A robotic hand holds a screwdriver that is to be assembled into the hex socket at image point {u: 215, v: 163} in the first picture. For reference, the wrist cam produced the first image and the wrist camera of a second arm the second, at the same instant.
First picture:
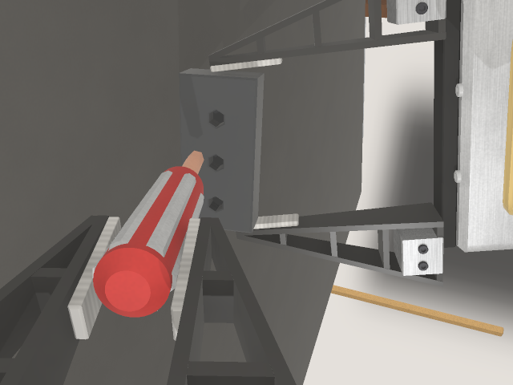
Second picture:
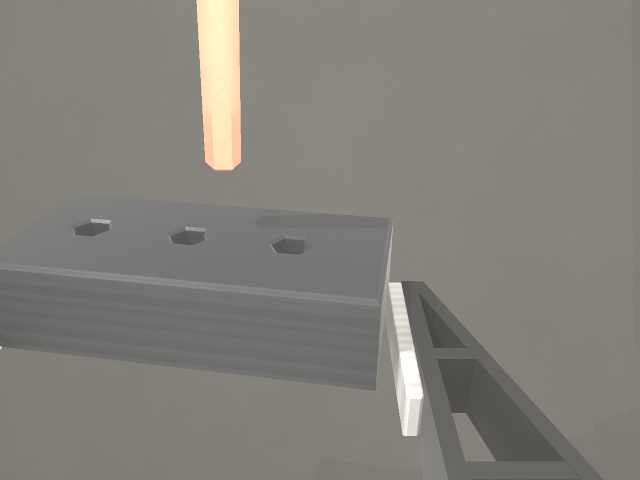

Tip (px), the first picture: (196, 157)
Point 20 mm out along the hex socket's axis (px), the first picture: (202, 179)
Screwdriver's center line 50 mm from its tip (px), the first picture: (175, 197)
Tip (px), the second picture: (223, 163)
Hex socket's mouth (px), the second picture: (188, 235)
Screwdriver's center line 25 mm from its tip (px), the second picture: (218, 13)
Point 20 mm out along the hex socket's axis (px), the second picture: (178, 122)
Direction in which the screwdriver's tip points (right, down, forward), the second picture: [-0.06, 0.80, 0.59]
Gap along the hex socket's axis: 12.0 mm
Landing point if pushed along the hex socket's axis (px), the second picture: (227, 227)
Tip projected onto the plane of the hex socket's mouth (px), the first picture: (204, 149)
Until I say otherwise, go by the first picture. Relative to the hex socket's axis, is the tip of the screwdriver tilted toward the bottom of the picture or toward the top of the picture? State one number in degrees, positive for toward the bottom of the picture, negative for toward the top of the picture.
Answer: 4
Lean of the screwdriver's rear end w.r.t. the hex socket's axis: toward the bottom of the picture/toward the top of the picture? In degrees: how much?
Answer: Up, 4 deg
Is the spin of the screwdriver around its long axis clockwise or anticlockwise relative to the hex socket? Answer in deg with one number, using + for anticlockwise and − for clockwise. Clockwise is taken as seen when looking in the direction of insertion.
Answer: 17
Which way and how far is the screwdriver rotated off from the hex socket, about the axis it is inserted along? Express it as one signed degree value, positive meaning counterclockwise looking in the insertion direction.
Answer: +17°
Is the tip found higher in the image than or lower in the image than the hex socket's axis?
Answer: Higher
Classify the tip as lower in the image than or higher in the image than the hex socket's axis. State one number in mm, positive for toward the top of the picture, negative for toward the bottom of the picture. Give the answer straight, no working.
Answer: 5.7
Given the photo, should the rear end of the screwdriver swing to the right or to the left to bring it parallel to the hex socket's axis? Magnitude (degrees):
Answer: Left, 10 deg
